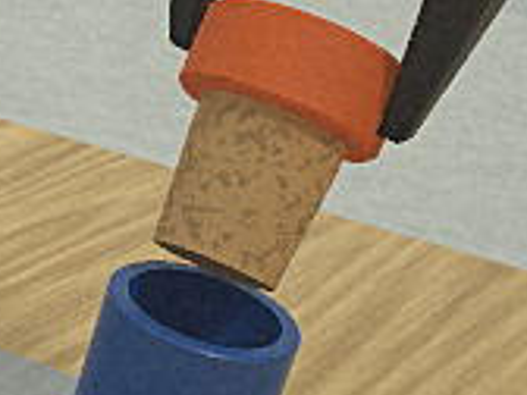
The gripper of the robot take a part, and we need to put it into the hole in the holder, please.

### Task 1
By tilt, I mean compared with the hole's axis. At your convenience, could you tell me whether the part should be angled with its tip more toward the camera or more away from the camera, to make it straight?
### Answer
Away
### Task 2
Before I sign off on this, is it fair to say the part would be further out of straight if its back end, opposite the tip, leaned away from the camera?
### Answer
Yes
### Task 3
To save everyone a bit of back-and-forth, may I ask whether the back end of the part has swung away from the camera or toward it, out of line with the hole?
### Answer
Away
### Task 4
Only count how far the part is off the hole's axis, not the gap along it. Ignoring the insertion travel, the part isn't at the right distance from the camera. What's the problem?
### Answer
It's too far from the camera.
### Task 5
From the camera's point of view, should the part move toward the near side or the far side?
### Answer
Toward the near side.
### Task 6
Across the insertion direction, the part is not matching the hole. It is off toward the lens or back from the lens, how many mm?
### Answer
Back from the lens, 5.3 mm.
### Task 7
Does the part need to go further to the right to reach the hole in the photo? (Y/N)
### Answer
Y
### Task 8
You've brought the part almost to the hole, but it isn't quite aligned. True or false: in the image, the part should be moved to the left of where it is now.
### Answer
False
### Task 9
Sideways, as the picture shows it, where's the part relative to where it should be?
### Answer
Too far left
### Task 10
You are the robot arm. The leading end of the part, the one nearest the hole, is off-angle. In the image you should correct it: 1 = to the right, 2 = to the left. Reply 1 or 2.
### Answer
1
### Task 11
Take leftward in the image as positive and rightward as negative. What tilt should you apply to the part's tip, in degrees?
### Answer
-4.6°
